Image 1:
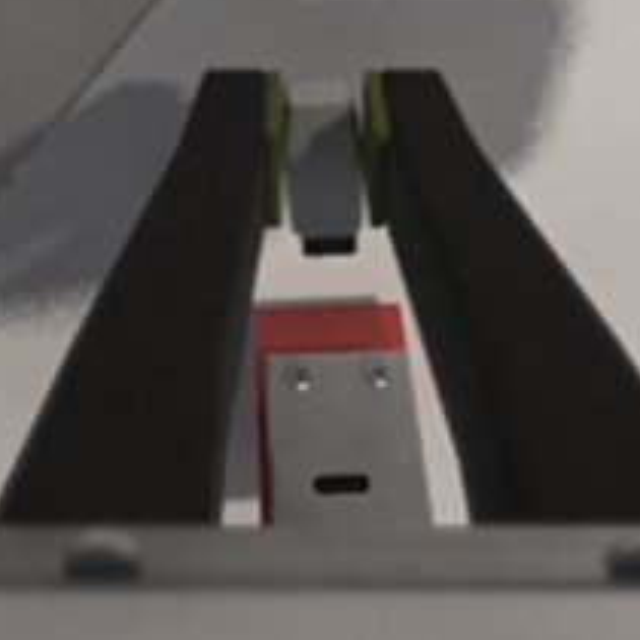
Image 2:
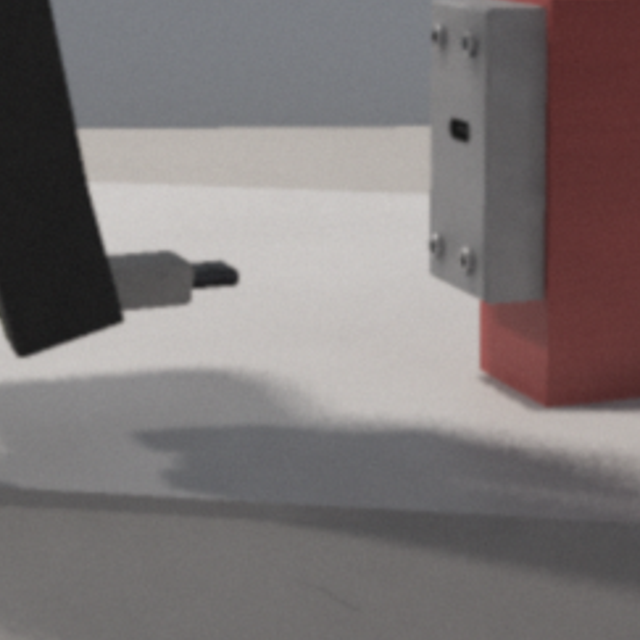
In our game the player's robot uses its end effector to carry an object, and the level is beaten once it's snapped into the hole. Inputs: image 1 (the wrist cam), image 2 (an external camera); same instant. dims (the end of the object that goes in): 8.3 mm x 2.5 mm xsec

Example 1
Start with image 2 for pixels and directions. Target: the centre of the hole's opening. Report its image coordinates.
(459, 130)
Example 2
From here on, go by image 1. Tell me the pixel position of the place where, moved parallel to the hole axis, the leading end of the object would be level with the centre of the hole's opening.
(323, 379)
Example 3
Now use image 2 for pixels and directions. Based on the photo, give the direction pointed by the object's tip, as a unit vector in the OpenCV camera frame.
[0.85, 0.00, 0.53]
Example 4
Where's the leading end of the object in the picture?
(230, 272)
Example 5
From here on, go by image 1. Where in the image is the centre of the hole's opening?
(341, 484)
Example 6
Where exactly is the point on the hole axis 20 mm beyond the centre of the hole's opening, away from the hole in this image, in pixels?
(347, 416)
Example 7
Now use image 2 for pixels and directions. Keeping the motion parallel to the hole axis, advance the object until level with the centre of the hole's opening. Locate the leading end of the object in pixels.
(461, 256)
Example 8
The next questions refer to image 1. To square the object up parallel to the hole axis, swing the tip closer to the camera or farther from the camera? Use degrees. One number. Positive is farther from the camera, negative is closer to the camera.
-1
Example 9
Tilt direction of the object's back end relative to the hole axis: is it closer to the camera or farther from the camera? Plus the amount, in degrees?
Closer, 1°
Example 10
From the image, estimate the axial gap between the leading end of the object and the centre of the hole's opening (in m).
0.0345 m
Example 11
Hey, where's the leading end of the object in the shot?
(330, 250)
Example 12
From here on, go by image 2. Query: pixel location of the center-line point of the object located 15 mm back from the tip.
(124, 282)
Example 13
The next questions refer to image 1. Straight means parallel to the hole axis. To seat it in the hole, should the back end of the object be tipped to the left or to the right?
right
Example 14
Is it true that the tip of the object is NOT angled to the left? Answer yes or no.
yes
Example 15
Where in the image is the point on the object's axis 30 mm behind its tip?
(318, 105)
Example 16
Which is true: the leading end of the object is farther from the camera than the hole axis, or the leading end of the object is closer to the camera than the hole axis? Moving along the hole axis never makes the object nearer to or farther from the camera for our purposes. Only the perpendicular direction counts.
Farther
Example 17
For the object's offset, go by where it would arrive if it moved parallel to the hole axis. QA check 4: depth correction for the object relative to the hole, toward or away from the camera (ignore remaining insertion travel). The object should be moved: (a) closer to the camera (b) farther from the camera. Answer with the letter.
a
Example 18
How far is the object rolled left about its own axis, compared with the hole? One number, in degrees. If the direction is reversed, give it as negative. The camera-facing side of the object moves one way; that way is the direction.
3
